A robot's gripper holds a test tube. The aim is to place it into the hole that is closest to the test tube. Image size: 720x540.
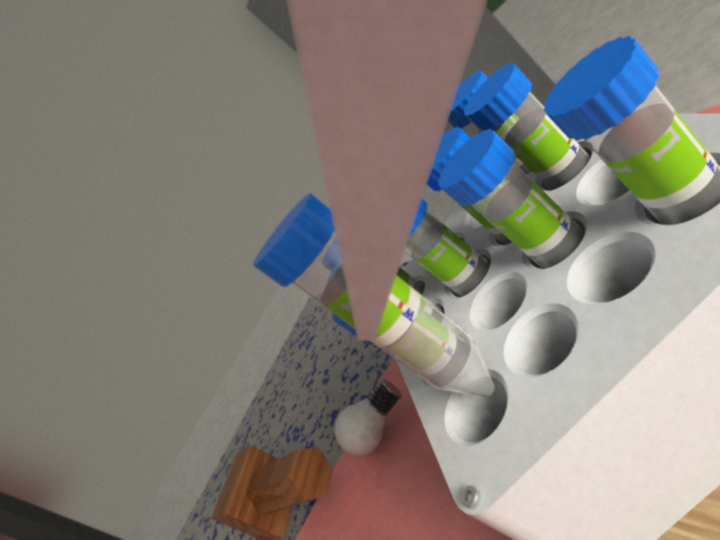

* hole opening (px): (474, 405)
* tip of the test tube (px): (488, 389)
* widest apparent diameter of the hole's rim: 70 px
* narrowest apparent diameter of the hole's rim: 49 px
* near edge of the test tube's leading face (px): (492, 392)
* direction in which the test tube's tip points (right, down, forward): [0.75, 0.60, 0.29]
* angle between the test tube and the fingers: 50.3°
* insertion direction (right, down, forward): [0.77, 0.56, 0.31]
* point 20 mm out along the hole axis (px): (428, 374)
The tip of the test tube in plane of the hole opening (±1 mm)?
yes
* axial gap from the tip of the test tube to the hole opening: 0.03 cm
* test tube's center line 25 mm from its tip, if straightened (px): (430, 349)
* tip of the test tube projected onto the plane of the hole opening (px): (488, 390)
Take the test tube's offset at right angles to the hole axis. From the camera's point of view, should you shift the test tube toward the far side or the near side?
The far side
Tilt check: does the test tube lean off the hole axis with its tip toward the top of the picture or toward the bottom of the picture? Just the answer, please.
down
